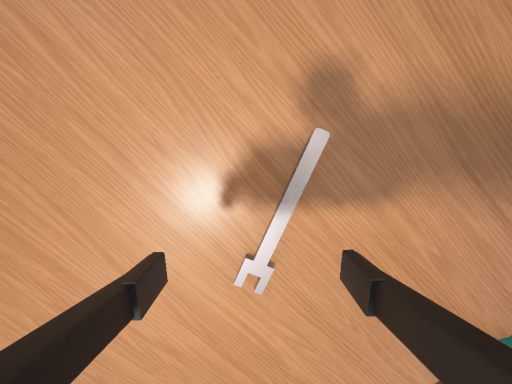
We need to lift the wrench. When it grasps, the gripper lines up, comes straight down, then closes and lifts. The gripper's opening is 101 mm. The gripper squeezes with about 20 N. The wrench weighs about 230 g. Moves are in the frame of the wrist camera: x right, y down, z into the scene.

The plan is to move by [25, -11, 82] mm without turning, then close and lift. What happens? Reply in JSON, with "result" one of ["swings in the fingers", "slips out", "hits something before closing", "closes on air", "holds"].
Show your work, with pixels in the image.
Open fingertips: [230, 223] and [327, 222]
Their height above the table: 5 mm
Way in: clear.
The fingers overlap it by 4 mm from their tips.
Width at the pads: 23 mm
Once gripped, the pads press on it head-on.
Weight: about 230 g
Center of mass: [278, 222], 1 mm horizontally from the middle of where it's gripped
The pads can hold that.
Answer: {"result": "holds"}

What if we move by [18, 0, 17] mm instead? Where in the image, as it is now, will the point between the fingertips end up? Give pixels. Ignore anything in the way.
[281, 255]

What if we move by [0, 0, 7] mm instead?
[254, 260]

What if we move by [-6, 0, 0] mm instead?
[243, 265]

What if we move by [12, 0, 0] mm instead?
[274, 265]
